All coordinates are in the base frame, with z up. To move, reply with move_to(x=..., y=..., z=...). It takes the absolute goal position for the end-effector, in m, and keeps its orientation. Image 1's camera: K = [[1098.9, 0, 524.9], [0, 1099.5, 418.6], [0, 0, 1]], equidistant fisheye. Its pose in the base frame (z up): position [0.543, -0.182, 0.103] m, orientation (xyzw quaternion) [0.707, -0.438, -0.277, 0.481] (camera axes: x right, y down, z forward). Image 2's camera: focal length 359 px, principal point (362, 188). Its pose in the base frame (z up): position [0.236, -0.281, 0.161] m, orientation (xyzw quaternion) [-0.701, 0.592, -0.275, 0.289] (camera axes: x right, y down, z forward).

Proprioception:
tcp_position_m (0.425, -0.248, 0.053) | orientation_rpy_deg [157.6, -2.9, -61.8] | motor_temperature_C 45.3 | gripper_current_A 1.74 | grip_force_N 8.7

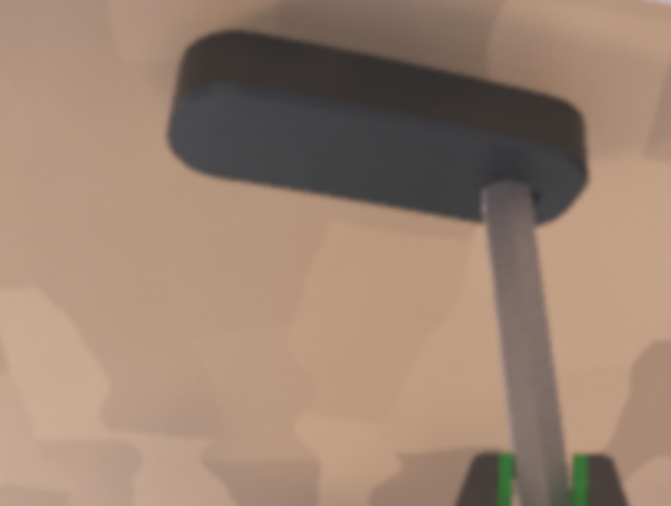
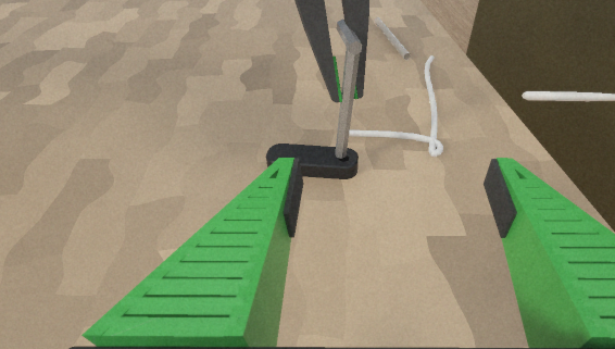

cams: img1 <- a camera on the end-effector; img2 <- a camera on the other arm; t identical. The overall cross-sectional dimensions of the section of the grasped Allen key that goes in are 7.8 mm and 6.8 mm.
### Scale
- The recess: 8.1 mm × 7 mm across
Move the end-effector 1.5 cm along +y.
move_to(x=0.425, y=-0.233, z=0.053)
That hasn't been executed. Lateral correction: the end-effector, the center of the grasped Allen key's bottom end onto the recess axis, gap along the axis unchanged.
move_to(x=0.423, y=-0.251, z=0.053)
